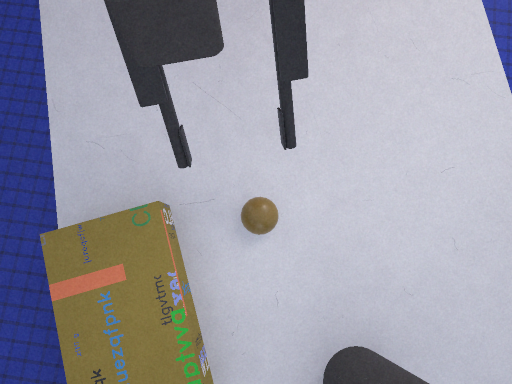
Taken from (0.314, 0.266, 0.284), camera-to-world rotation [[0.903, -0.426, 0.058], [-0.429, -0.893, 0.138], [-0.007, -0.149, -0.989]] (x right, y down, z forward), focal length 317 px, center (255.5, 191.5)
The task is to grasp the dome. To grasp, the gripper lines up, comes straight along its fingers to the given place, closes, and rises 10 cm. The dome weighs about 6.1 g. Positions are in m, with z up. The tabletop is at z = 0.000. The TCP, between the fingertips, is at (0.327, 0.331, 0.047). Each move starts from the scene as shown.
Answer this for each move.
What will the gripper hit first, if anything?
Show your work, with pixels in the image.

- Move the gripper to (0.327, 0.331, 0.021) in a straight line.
Path of the gripper's tip: (237, 154) to (239, 163)
Height above the table: 0.047 m to 0.021 m
Nothing is in the way.
Answer: Nothing

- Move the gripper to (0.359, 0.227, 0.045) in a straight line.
Path of the gripper's tip: (237, 154) to (337, 261)
Height above the table: 0.047 m to 0.045 m
Nothing is in the way.
Answer: Nothing
